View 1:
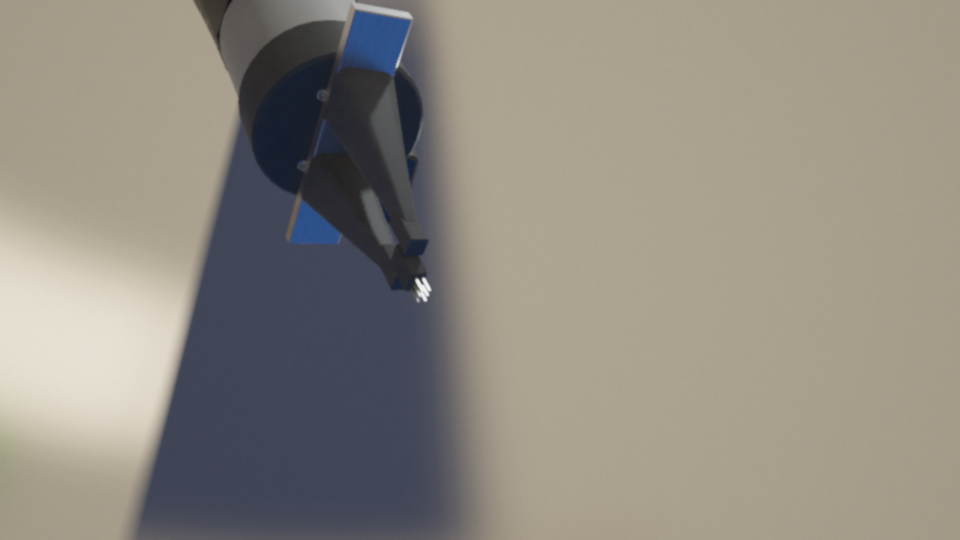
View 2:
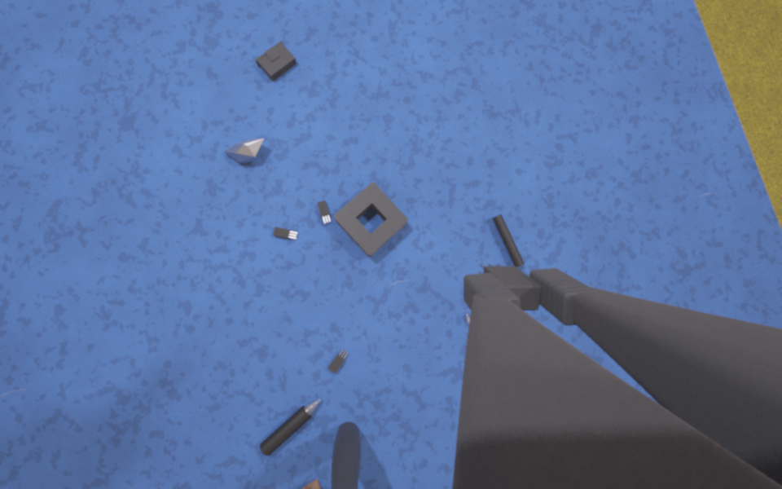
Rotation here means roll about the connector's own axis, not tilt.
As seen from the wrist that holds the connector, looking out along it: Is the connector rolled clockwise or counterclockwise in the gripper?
clockwise

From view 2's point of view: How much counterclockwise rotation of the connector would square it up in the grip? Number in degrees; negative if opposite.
5

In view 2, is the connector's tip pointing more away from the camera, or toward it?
away
